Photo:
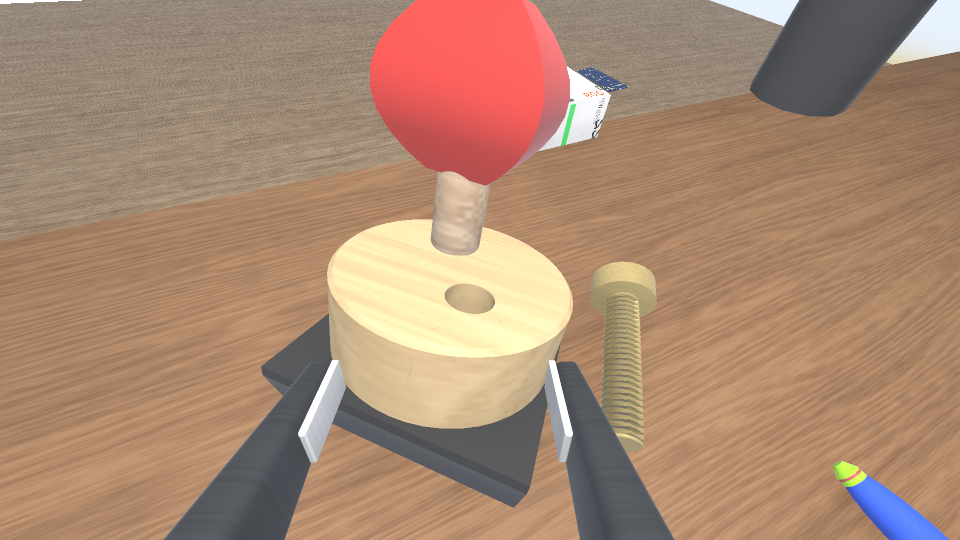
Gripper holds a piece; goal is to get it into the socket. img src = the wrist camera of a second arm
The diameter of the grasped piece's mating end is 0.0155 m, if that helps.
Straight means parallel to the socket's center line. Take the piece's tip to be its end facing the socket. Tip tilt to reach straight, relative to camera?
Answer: 2° toward the camera.

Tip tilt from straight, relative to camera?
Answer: 2° away from the camera.

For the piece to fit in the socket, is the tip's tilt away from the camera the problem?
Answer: Yes

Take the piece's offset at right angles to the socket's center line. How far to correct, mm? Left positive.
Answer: -8.1 mm

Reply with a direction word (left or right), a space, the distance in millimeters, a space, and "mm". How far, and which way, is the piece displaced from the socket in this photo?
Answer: left 8.1 mm

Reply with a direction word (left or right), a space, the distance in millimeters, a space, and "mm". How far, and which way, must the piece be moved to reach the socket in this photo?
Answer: right 8.1 mm
